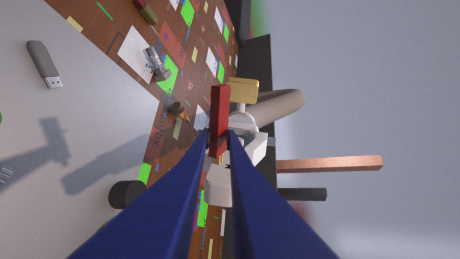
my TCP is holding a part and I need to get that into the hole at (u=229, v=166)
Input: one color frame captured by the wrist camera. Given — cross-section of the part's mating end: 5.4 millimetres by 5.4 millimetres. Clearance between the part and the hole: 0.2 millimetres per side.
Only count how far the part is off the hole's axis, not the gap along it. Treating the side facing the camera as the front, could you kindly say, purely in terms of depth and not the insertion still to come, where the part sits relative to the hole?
In front of it
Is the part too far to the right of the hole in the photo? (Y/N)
N
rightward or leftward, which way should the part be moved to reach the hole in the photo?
rightward
